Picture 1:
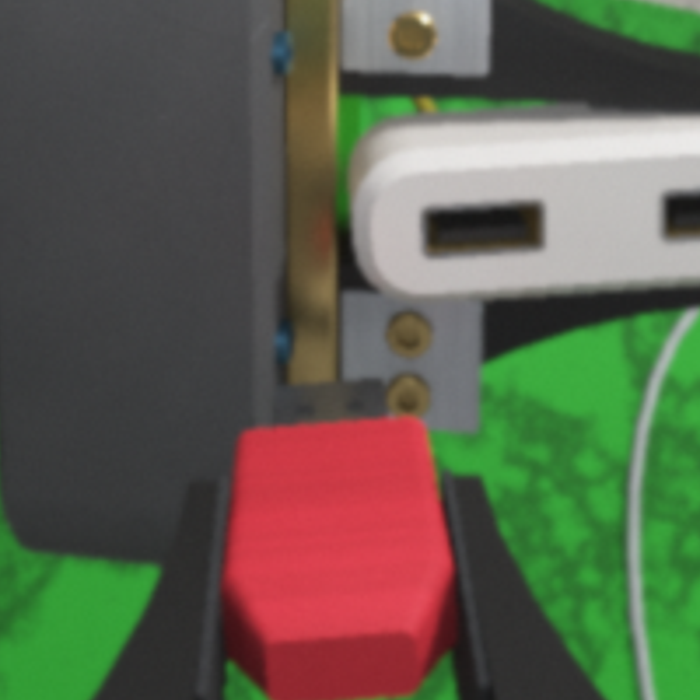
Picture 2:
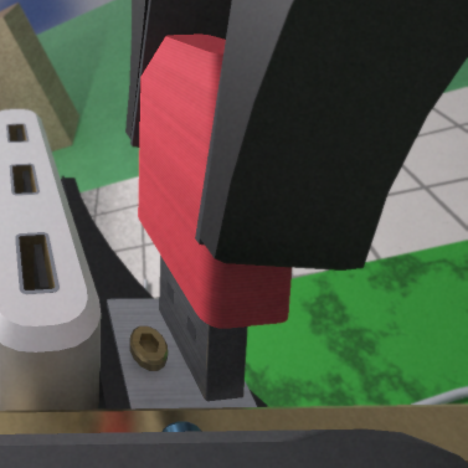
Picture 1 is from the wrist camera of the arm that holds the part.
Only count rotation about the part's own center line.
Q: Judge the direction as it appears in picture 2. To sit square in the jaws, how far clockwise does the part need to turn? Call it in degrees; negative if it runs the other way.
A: 3

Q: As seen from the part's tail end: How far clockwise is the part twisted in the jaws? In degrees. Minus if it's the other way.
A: -3

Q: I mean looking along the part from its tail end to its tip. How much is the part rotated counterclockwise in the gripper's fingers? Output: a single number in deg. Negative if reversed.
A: 3

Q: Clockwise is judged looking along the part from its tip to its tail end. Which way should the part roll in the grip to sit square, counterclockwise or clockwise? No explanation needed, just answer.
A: Counterclockwise
